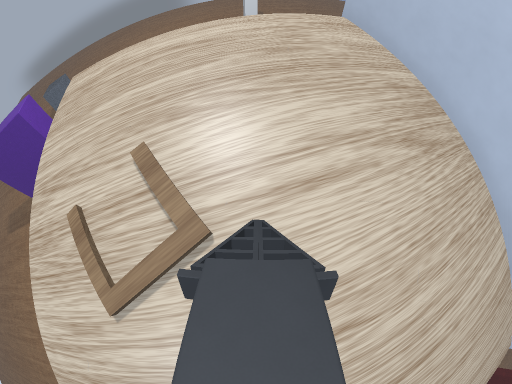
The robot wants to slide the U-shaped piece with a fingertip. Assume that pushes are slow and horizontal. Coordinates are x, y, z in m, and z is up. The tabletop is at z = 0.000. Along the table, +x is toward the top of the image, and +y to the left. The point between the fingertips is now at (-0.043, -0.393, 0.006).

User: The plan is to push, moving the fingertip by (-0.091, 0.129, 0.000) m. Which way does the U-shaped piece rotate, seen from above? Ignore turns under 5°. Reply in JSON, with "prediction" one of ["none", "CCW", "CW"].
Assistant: {"prediction": "none"}

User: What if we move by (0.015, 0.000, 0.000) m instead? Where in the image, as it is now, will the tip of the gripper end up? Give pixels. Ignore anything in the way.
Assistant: (257, 208)
